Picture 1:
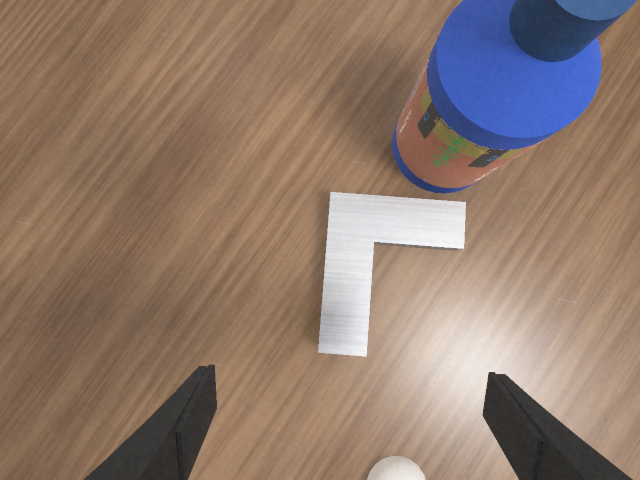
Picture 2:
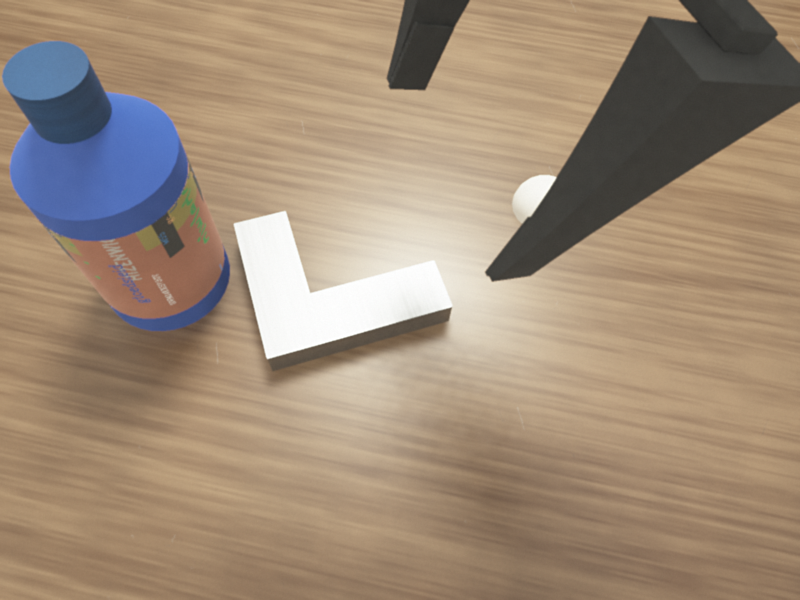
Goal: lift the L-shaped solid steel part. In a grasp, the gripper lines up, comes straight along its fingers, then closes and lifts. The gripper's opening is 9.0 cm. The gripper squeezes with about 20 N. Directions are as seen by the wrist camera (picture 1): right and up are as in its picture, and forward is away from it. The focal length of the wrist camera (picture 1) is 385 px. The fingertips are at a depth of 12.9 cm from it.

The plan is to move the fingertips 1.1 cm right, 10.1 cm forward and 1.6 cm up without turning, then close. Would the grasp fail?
No
